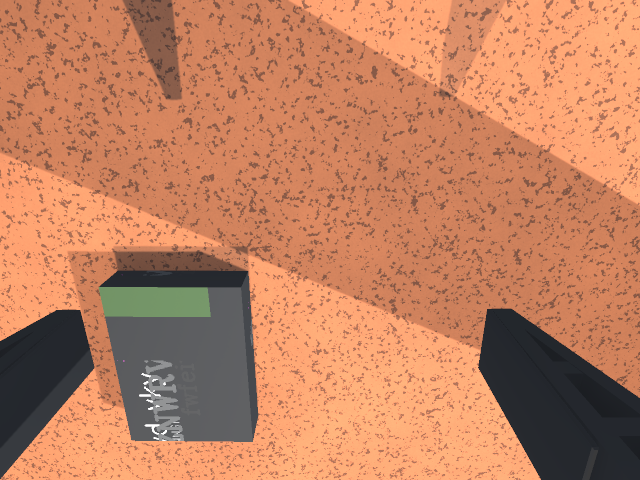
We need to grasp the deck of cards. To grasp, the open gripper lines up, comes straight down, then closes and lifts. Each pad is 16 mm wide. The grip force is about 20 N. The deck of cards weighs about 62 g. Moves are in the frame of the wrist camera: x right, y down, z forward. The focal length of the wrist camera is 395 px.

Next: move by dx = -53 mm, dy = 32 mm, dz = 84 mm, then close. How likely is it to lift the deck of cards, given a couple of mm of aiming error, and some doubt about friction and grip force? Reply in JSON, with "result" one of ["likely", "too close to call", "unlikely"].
{"result": "too close to call"}

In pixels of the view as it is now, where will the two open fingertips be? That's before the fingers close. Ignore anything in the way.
(80, 364) and (285, 364)

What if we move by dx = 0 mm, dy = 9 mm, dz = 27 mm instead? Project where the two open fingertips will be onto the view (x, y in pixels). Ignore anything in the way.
(140, 345) and (445, 345)

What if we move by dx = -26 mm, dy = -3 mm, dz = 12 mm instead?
(17, 316) and (366, 315)
